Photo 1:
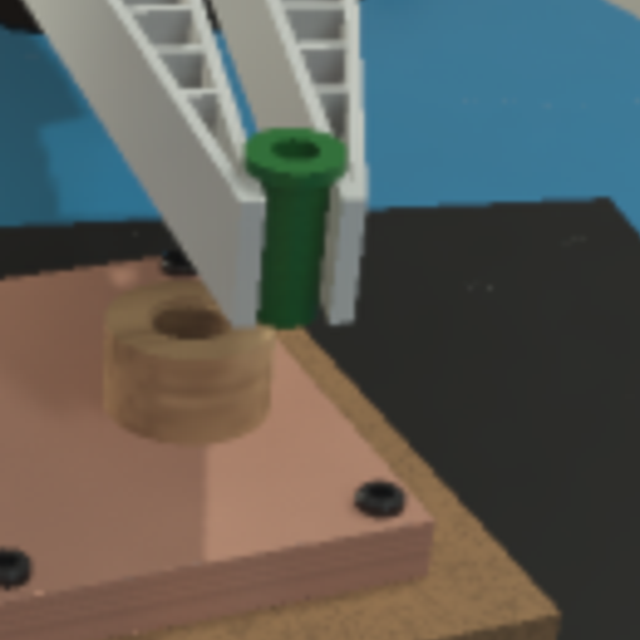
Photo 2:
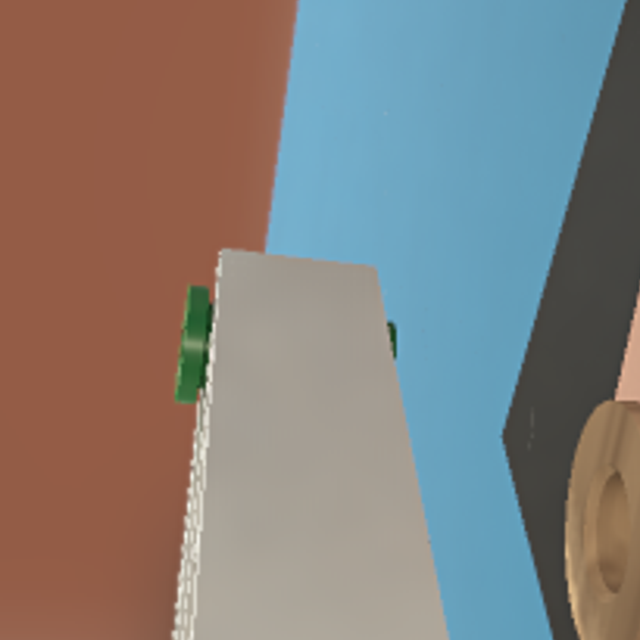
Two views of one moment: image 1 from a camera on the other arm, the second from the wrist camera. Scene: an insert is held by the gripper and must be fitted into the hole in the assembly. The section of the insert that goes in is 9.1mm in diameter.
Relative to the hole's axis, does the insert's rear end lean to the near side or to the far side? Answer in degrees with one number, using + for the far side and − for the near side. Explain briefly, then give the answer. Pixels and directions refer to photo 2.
If it were straight, the insert would be seen about 78° from end-on
It's seen about 81° from end-on
Its rear end leans 81 - 78 = 3° to the far side, so its tip points to the near side
So: +3

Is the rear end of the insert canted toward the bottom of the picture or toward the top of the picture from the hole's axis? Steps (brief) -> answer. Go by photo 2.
Tip at (388, 364)
20 mm back along its center line: (199, 345)
If it were straight, that would be at (198, 352)
The difference has a component of 7.6 px toward the top of the picture
At about 9.66 px/mm, that's 7.6 / 9.66 = 0.8 mm
Its rear end leans asin(0.8 / 20) = 2° that way, so its tip points toward the bottom of the picture
So: Up

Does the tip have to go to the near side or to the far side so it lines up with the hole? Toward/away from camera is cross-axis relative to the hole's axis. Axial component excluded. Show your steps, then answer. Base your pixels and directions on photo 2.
Photo 2: tip at (388, 364), hole at (606, 532)
Photo 1: tip at (281, 310), hole at (190, 318)
Let g be the gap along the axis, d the offset away from photo 2's camera, and s the offset downward in photo 2
s ≈ -15.1 mm
In photo 2 it looks 23.3 mm out along the axis: 0.94 g + 0.33 d + 0.02 s = 23.3
In photo 1 it looks 11.2 mm across the axis (right is positive): 0.79 d + 0.61 s = 11.2
Solving: g = 16.0 mm, d = 25.8 mm
So: Near side

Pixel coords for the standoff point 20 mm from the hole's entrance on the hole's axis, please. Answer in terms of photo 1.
(196, 186)

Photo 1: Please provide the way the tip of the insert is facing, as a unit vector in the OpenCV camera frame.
[-0.01, 0.78, 0.62]

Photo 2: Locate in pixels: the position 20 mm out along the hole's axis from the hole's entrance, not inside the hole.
(392, 523)

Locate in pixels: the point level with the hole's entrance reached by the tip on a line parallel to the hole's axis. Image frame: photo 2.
(532, 374)

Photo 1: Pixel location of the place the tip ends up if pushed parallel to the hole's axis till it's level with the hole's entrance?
(272, 421)
